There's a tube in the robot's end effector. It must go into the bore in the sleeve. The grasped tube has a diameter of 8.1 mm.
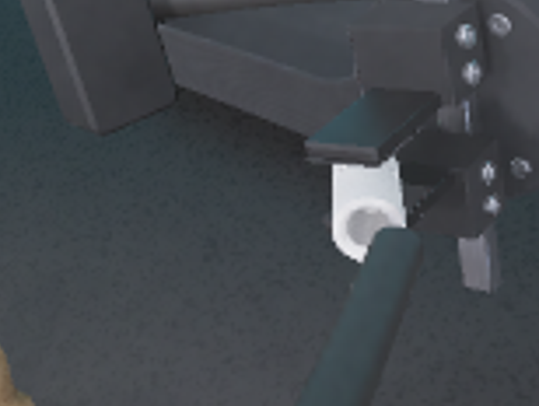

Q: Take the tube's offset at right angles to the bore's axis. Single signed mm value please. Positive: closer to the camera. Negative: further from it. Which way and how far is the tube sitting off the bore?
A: 13
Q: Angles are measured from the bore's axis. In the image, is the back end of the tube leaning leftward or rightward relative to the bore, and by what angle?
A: Leftward, 13°
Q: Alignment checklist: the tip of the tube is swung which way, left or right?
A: right
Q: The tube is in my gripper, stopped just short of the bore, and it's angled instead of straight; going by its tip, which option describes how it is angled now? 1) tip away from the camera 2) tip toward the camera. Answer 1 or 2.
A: 1
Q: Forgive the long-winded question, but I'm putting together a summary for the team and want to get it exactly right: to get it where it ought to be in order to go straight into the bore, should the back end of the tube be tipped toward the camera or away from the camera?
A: Away
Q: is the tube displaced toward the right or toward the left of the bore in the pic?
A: toward the right
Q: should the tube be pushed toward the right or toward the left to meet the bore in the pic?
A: toward the left
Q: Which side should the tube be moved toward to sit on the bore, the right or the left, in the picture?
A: left
